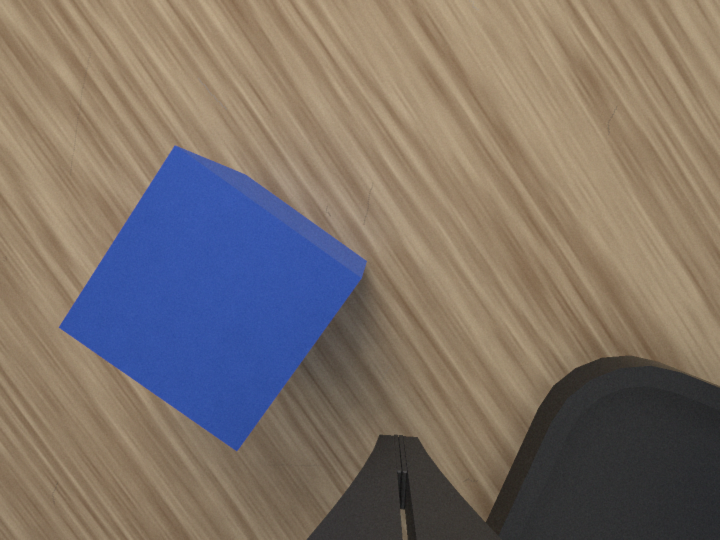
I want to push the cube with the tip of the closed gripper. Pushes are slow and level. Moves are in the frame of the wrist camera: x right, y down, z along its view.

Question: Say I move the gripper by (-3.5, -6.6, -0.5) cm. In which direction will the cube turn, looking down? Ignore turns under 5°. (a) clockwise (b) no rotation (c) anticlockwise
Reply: c

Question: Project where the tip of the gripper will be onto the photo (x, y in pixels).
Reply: (283, 240)

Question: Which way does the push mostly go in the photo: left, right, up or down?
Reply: up

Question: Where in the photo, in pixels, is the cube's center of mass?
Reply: (242, 288)

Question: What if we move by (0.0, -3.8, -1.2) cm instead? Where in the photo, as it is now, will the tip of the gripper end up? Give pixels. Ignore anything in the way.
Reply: (400, 337)

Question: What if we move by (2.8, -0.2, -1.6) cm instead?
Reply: (503, 468)

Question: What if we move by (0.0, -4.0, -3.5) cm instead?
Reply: (410, 345)

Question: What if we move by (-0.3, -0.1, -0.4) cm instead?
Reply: (390, 454)
